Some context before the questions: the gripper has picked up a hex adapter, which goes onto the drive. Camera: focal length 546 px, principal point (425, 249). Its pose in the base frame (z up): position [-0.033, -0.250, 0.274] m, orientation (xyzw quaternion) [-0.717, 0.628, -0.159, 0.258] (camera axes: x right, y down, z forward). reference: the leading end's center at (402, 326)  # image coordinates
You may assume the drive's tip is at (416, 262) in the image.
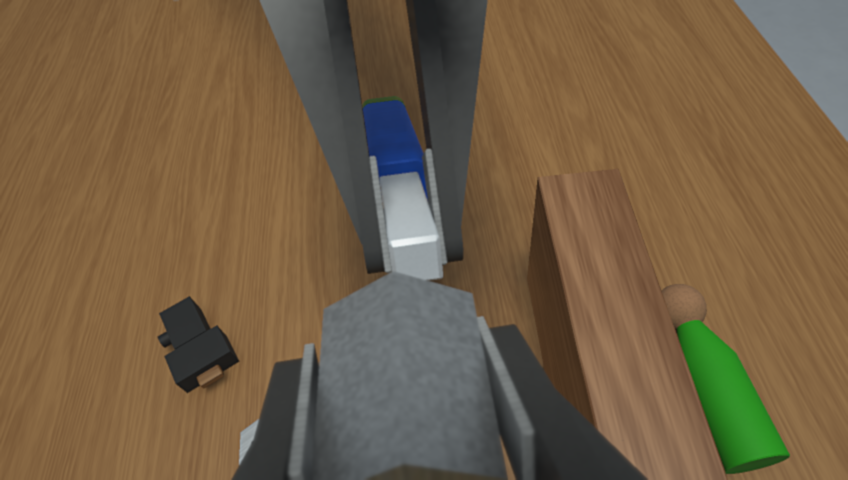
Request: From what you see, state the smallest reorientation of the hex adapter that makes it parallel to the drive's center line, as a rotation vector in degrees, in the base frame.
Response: [-3, 15, 4]

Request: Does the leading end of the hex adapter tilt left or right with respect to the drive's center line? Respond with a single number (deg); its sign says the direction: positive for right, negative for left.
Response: 4

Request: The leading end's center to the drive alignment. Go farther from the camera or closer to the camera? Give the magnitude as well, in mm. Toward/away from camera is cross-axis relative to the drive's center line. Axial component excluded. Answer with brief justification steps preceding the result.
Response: Leading end at (402, 326), drive at (416, 262)
Gap along the axis ≈ 31.9 mm
Pushed straight on, it lands at (391, 251)
Its miss has a component of 16.0 px closer to the camera
Scale that way ≈ 3.6 px/mm
Offset = 16.0 / 3.6 = 4.4 mm
So: 4.4 mm farther

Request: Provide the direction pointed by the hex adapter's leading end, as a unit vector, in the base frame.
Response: [0.95, 0.26, -0.20]

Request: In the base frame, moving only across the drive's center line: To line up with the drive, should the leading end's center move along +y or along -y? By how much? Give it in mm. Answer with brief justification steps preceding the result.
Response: Move right ≈ 5.6 mm, along [0.33, -0.94, -0.02]
Move farther from the camera ≈ 4.5 mm, along [-0.43, -0.13, -0.89]
y: 5.6 × -0.94 + 4.5 × -0.13 = -5.8 mm
So: 5.8 mm -y

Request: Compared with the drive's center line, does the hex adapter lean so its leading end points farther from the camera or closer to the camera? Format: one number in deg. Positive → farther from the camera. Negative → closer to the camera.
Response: -16
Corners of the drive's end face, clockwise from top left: (392, 246), (436, 240), (439, 278), (397, 284)
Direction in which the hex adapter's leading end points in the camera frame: [-0.08, -0.68, 0.73]
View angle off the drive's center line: 29°
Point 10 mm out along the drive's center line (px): (421, 283)
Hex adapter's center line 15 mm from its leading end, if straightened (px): (409, 378)
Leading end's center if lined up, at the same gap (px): (434, 339)
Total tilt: 16°
